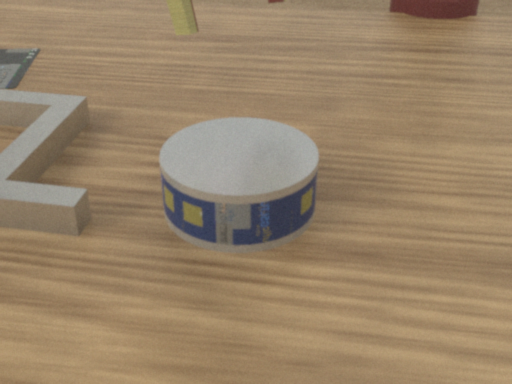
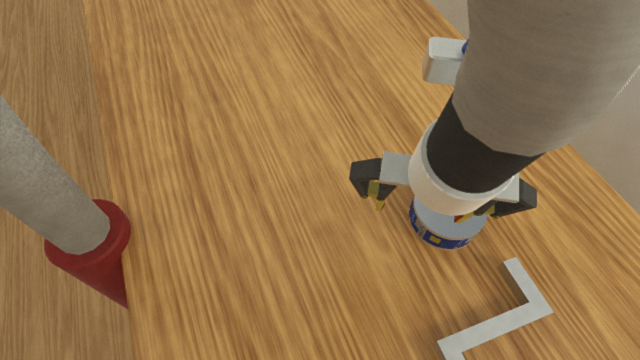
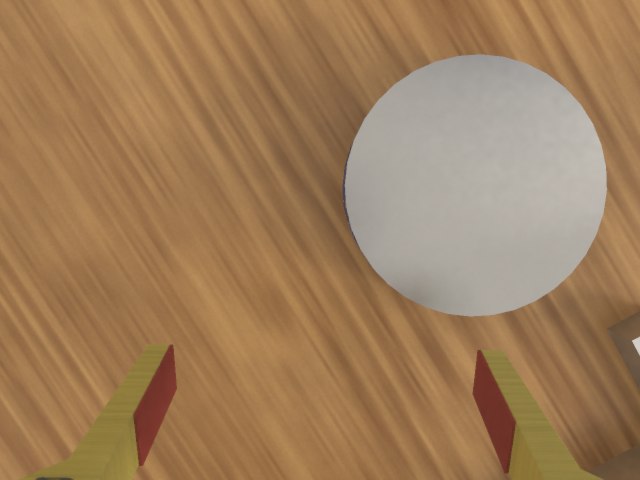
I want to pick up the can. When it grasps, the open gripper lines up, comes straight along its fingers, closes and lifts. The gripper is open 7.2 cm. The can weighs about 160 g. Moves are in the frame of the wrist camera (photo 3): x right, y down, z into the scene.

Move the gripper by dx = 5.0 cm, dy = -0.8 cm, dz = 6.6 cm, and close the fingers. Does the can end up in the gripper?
No

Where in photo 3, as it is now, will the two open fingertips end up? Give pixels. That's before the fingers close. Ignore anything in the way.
(363, 303) and (566, 306)

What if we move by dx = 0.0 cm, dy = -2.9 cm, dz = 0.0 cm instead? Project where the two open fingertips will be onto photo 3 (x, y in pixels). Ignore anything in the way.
(175, 247) and (474, 252)

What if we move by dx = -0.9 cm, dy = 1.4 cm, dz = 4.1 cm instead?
(180, 381) and (410, 385)

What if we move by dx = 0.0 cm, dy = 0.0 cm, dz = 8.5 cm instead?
(230, 318) and (415, 321)

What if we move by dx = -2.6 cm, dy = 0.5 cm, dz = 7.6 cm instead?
(156, 336) and (349, 340)

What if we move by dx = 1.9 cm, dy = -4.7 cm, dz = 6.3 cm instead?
(275, 192) and (481, 195)

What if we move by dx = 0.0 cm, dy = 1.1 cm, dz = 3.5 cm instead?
(204, 379) and (443, 383)
